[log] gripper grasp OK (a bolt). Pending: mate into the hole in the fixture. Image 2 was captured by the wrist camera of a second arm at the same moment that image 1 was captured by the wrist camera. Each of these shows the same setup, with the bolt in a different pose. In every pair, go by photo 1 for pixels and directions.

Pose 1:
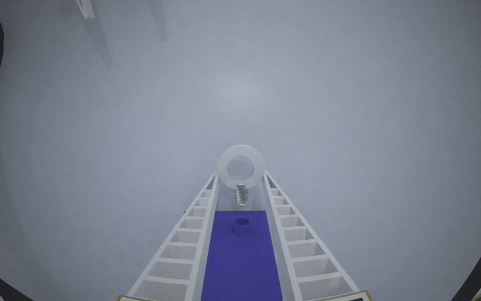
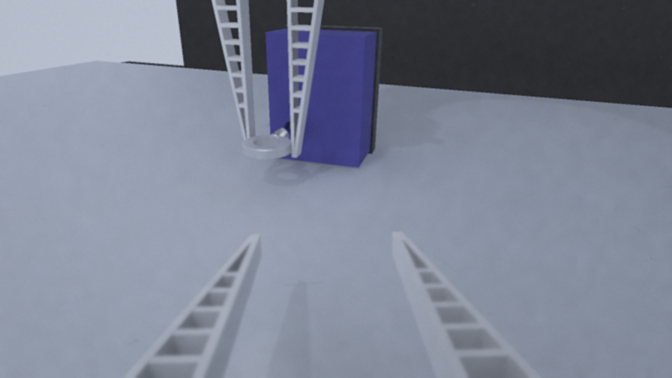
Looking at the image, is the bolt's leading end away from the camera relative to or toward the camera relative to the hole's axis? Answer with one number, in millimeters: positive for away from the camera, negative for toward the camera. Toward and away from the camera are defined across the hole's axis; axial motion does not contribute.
0.0
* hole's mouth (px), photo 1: [241, 220]
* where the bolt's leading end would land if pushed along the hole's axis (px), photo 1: [241, 220]

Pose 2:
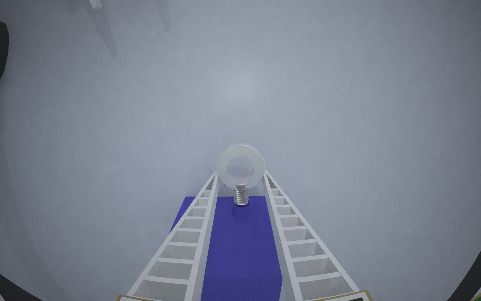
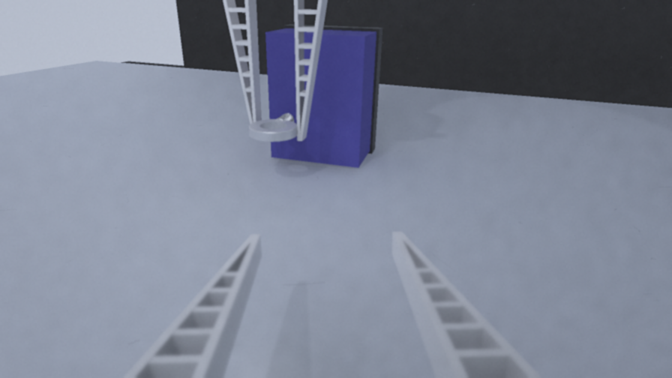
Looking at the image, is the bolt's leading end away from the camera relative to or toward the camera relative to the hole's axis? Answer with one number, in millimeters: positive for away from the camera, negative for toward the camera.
-6.8
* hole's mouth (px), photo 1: [241, 203]
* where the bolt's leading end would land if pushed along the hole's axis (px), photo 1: [241, 208]

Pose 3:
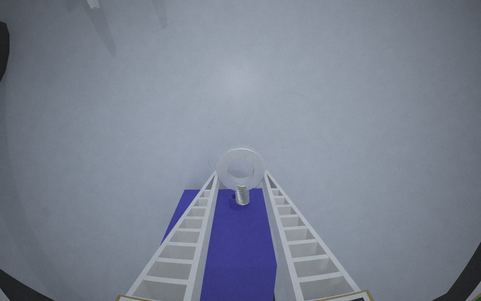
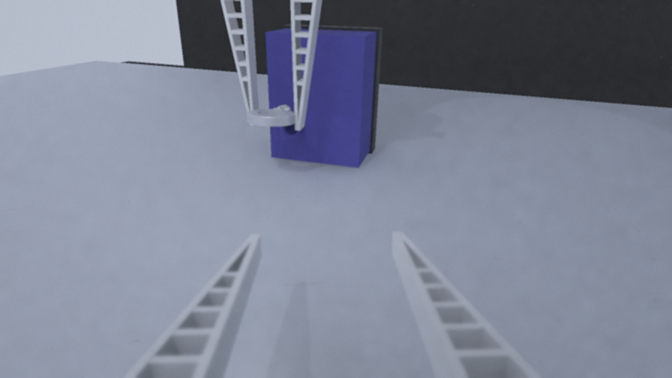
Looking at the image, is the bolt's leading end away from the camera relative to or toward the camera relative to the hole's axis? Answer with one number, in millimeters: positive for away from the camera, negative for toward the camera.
-11.0
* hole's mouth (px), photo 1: [238, 195]
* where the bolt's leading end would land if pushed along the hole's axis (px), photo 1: [242, 204]

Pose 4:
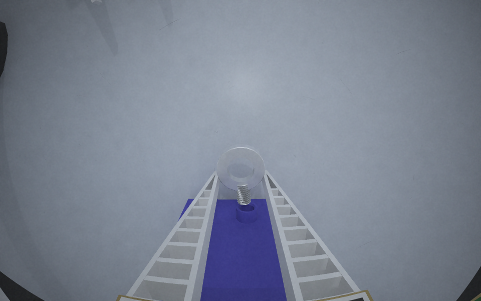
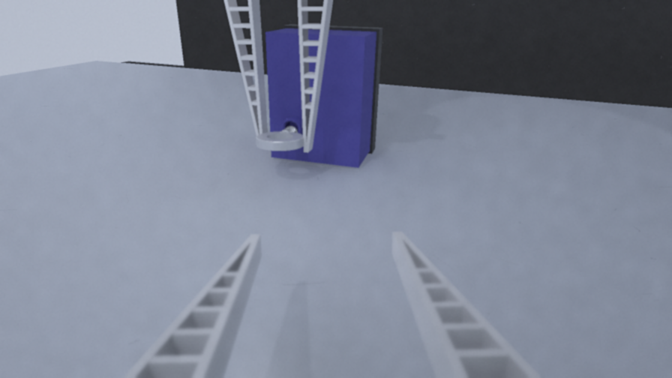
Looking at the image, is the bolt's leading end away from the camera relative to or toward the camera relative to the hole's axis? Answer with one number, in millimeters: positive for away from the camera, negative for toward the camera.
+1.4
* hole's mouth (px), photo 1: [247, 207]
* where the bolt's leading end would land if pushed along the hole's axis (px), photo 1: [244, 205]

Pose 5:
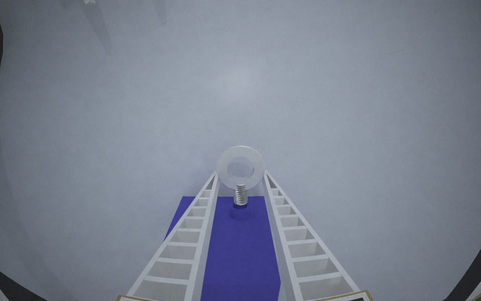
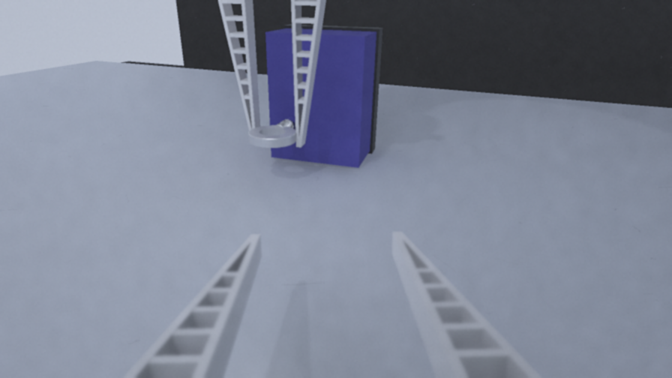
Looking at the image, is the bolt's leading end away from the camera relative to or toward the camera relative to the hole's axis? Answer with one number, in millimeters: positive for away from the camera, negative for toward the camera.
-2.8
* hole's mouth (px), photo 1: [239, 204]
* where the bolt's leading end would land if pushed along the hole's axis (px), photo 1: [240, 207]
